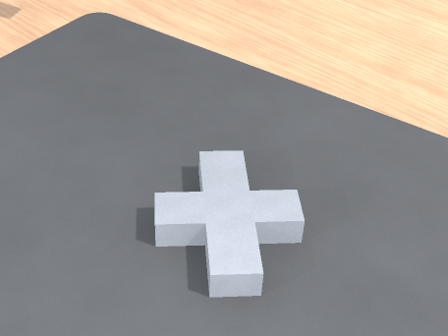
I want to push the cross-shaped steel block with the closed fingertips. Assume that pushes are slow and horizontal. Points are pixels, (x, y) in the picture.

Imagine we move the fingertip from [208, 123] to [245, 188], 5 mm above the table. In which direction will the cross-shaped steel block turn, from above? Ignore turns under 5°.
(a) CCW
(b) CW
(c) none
b
